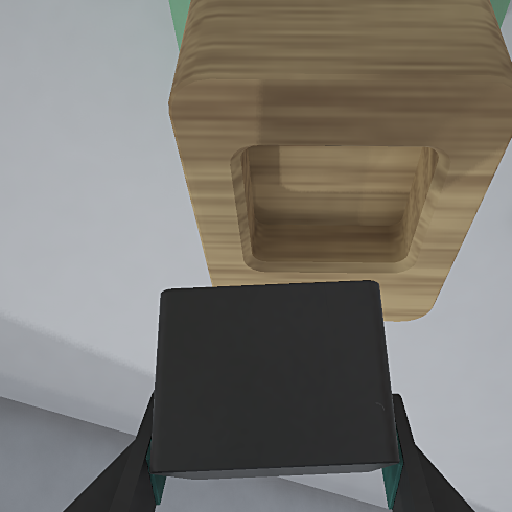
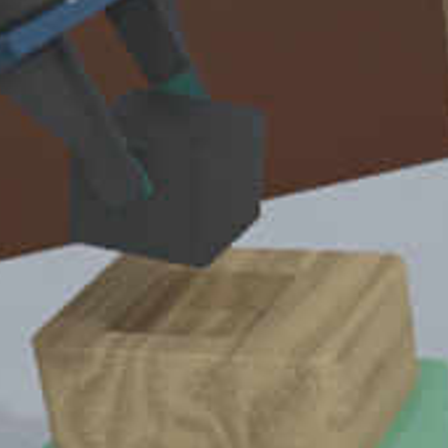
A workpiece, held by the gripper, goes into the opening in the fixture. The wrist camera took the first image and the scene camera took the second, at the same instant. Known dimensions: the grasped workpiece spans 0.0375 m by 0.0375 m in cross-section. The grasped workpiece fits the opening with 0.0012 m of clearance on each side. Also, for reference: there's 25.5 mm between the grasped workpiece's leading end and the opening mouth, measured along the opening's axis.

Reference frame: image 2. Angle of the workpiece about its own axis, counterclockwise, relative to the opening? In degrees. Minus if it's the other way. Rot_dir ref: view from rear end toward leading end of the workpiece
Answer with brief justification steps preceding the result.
Across its leading end, its midline runs from (99, 214) to (235, 242)
Matched to the opening, that would run from (100, 214) to (235, 242)
So it's rolled about 1° counterclockwise
=> 1
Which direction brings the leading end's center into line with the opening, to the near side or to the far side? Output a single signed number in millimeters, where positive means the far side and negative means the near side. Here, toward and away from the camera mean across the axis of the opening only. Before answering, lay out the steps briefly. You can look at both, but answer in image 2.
Image 2: leading end at (166, 228), opening at (201, 296)
Image 1: leading end at (274, 319), opening at (334, 219)
Let g be the gap along the axis, d the offset away from image 2's camera, and s the offset to the right in image 2
s ≈ -5.7 mm
In image 2 it looks 18.5 mm out along the axis: 0.91 g + 0.41 d = 18.5
In image 1 it looks -12.7 mm across the axis (right is positive): 0.92 d + 0.4 s = -12.7
Solving: g = 25.4 mm, d = -11.3 mm
=> 11.3
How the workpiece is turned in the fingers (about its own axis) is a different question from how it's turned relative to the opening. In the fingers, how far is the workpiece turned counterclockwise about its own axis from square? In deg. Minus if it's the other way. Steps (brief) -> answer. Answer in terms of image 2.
Across its leading end, its midline runs from (99, 214) to (235, 242)
Square in the fingers, that would run from (100, 213) to (234, 243)
So it's rolled about 2° counterclockwise
=> 2
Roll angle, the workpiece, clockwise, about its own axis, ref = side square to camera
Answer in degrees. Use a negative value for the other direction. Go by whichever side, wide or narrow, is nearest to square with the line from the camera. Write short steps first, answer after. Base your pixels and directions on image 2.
Across its leading end, its midline runs from (99, 214) to (235, 242)
Square to the camera, that would run from (91, 226) to (241, 229)
So it's rolled about 24° clockwise
=> 24
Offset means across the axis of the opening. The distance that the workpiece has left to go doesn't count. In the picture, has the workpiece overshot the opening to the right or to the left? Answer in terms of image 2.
It has overshot to the left.
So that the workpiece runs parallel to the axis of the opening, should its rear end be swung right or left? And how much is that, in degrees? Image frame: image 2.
Left, 10°
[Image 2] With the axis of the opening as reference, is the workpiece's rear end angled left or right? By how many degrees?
Right, 10°
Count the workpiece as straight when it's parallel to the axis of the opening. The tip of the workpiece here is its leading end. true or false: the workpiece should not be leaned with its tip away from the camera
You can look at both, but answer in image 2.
true
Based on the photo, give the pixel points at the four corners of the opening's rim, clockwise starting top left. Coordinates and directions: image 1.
(238, 152), (444, 154), (405, 269), (252, 267)
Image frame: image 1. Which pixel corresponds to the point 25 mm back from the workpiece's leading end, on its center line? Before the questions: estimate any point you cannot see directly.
(278, 449)
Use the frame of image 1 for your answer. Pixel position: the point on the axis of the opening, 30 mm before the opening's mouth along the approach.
(338, 338)
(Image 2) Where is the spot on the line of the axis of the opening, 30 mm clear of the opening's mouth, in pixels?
(183, 192)
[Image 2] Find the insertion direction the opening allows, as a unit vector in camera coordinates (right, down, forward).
[0.11, 0.93, 0.36]
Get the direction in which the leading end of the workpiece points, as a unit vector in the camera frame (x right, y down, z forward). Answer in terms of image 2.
[-0.08, 0.93, 0.36]
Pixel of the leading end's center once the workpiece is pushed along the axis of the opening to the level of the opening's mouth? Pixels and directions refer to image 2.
(182, 318)
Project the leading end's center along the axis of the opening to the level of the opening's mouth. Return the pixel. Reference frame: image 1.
(278, 220)
